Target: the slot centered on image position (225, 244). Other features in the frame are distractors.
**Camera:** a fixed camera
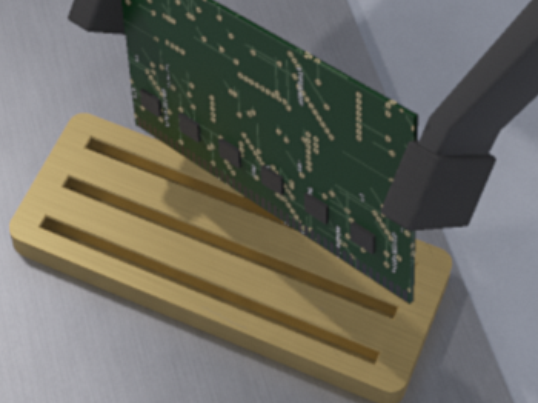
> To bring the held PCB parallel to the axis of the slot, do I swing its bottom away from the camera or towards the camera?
Away
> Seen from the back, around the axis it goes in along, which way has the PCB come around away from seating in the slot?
Clockwise
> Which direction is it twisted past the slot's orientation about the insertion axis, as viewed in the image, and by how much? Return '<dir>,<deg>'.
clockwise,20
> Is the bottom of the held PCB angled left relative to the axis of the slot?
No
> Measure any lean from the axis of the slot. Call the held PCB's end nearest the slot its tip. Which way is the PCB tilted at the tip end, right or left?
Right
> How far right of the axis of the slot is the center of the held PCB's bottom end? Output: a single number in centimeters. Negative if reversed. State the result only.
1.0
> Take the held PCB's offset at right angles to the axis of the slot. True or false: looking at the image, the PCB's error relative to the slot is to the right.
True
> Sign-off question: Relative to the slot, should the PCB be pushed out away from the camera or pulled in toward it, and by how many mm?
Out away from the camera, 5 mm
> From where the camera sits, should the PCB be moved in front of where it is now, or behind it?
behind
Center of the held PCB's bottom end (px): (264, 207)
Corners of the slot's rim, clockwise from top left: (70, 176), (396, 305), (391, 317), (64, 187)
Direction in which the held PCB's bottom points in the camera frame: [0.06, 0.81, 0.58]
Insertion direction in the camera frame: [0.02, 0.62, 0.79]
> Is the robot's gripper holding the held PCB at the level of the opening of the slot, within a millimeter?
No
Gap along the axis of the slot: 2.8 cm
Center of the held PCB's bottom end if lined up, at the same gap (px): (224, 190)
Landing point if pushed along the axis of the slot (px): (263, 261)
